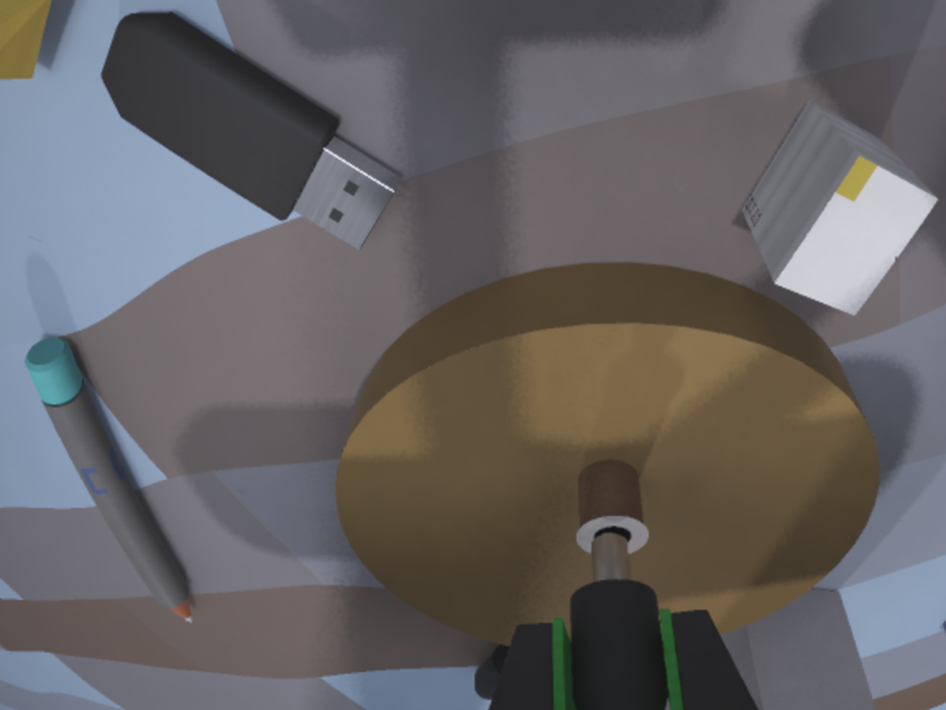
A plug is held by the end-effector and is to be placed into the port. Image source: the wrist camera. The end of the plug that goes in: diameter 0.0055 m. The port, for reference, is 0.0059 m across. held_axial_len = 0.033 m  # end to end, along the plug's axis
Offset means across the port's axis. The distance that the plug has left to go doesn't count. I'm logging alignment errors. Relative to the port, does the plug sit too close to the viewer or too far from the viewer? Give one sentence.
It sits too close to the viewer.

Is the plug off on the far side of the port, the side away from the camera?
No
